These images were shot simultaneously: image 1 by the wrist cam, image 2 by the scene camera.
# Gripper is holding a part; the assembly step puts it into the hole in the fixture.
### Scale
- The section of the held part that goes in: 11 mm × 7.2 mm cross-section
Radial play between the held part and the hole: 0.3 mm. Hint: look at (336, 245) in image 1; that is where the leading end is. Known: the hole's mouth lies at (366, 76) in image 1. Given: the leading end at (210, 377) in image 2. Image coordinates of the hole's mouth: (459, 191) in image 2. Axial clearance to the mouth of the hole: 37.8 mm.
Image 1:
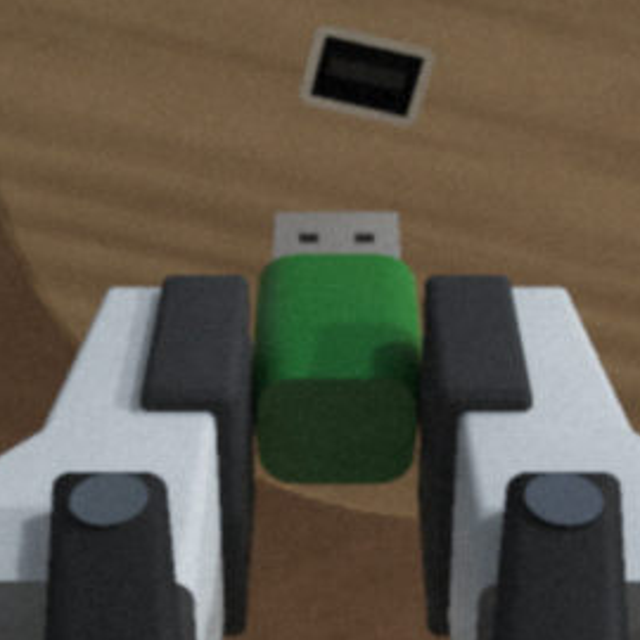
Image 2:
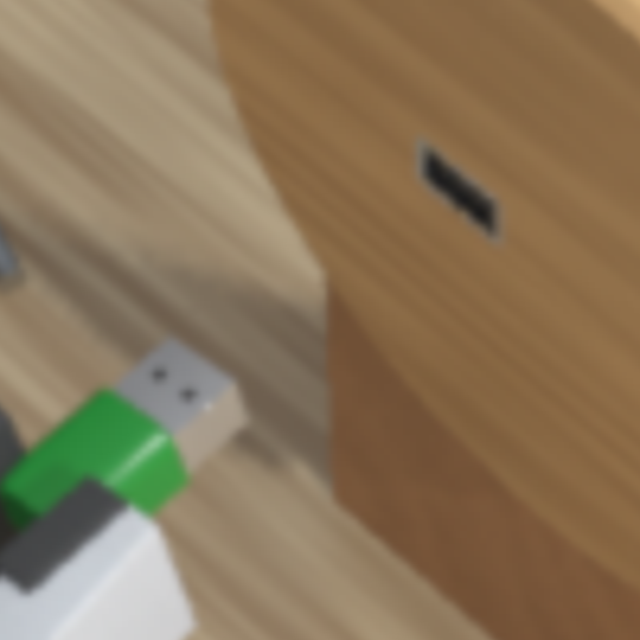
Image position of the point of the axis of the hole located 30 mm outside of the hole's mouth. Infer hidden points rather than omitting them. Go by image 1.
(372, 204)

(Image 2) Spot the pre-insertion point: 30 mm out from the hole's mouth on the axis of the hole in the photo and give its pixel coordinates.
(279, 350)

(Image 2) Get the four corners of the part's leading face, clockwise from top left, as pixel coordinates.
(172, 335), (236, 381), (249, 420), (186, 374)

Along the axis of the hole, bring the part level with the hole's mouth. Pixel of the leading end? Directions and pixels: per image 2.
(439, 178)

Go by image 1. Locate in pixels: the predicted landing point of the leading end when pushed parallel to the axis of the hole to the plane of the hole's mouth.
(336, 76)

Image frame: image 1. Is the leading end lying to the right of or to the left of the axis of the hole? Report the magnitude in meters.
0.003 m left

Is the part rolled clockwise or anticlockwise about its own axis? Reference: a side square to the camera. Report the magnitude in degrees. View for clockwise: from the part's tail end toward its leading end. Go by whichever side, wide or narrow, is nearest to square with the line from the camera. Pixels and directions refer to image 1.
0°

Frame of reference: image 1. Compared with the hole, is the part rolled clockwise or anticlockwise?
Anticlockwise

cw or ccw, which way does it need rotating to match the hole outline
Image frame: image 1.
cw
